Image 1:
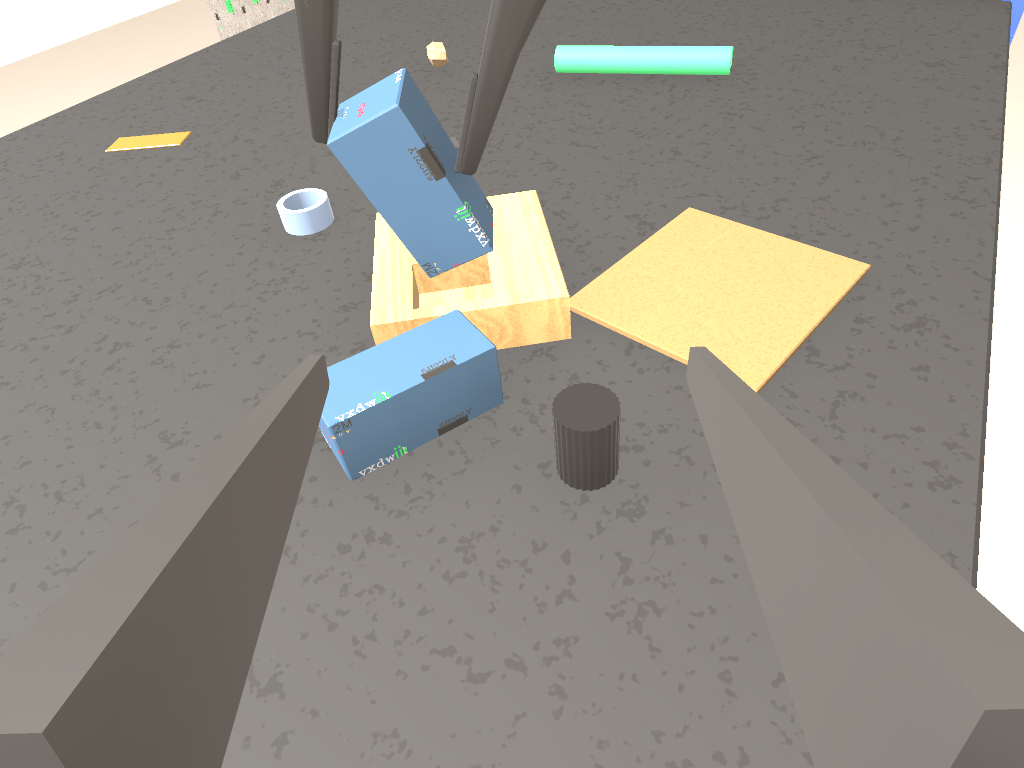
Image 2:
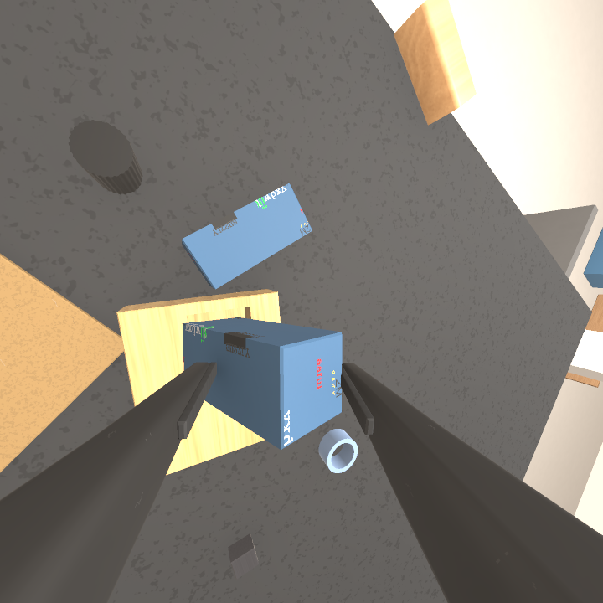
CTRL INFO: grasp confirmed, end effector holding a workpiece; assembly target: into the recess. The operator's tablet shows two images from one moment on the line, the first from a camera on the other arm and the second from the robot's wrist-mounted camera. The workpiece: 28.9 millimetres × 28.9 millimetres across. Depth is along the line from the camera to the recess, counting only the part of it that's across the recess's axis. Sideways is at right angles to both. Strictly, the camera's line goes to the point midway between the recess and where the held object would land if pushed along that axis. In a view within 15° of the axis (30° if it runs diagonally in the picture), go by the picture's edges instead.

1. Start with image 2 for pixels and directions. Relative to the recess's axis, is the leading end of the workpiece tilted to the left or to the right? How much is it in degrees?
Left, 22°
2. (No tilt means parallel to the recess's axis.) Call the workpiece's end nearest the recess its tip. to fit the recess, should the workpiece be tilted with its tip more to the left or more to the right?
right
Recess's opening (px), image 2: (223,340)
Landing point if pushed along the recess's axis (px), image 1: (468,279)
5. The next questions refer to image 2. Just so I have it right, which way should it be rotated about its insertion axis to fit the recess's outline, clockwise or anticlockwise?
Anticlockwise
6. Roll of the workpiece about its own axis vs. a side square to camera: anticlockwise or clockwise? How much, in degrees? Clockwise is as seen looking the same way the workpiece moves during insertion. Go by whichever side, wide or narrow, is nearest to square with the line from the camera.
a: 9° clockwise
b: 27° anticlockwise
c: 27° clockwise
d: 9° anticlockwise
b
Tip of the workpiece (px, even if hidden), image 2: (212,349)
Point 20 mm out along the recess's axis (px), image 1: (444,239)
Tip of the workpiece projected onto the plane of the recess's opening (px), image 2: (209,340)
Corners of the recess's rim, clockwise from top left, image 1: (412,264), (487,253), (494,297), (413,309)
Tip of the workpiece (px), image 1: (462,243)
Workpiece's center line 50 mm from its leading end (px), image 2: (282,373)
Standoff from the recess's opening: 18 mm
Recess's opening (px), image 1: (451,280)
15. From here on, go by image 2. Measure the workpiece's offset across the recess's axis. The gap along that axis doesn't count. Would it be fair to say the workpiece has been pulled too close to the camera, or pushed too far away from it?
pulled
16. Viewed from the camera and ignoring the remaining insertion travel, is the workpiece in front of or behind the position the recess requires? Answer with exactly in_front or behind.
in_front
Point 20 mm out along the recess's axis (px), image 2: (229,350)
